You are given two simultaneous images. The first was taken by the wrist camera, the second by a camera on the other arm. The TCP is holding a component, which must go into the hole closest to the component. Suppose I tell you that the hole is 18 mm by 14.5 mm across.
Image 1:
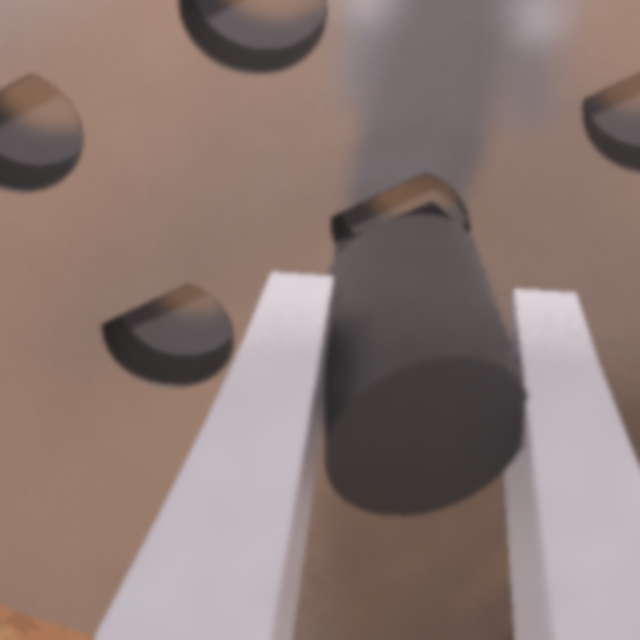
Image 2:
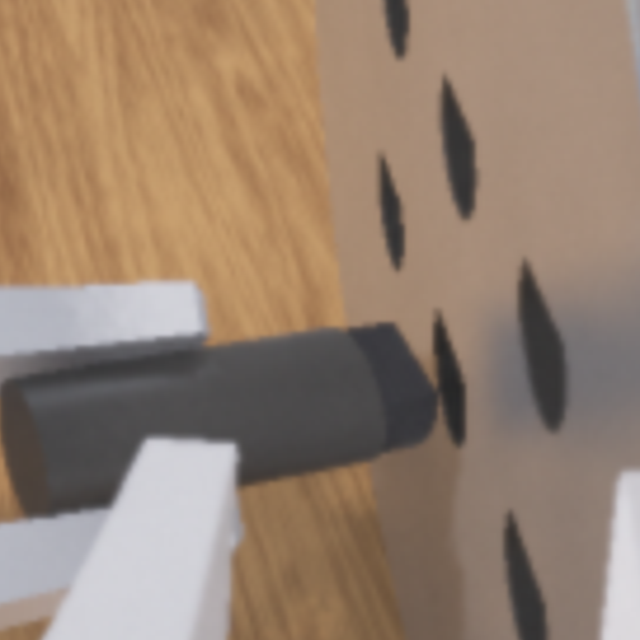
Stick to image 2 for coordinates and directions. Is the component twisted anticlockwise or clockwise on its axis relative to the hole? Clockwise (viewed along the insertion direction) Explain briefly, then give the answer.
Across its tip, its midline runs from (383, 340) to (434, 425)
Matched to the hole, that would run from (382, 346) to (436, 420)
So it's rolled about 7° clockwise
=> Clockwise

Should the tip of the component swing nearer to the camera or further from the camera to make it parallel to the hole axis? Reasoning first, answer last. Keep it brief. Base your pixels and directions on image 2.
If it were straight, the component would be seen about 80° from end-on
It's seen about 62° from end-on
Its rear end leans 80 - 62 = 18° nearer to the camera, so its tip points further from the camera
=> Nearer

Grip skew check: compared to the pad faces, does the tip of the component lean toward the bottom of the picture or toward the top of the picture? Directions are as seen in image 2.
Up

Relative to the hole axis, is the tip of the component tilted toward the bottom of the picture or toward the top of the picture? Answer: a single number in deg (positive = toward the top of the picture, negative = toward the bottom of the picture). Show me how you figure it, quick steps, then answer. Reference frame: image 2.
Tip at (408, 382)
50 mm back along its center line: (30, 450)
If it were straight, that would be at (11, 436)
The difference has a component of 16.3 px toward the bottom of the picture
At about 8.5 px/mm, that's 16.3 / 8.5 = 1.9 mm
Its rear end leans asin(1.9 / 50) = 2° that way, so its tip points toward the top of the picture
=> 2
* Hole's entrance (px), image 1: (400, 227)
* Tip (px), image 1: (397, 252)
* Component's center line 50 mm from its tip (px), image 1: (427, 431)
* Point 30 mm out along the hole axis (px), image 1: (379, 381)
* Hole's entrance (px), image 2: (449, 376)
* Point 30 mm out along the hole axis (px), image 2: (217, 407)
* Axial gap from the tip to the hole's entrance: 5.4 mm
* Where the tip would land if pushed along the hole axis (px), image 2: (449, 376)
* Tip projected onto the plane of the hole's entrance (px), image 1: (400, 228)

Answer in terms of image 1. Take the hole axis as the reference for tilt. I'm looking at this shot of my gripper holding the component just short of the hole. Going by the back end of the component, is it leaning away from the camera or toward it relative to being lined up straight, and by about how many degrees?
Toward the camera, 17°

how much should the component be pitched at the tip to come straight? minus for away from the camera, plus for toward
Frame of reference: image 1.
+17°
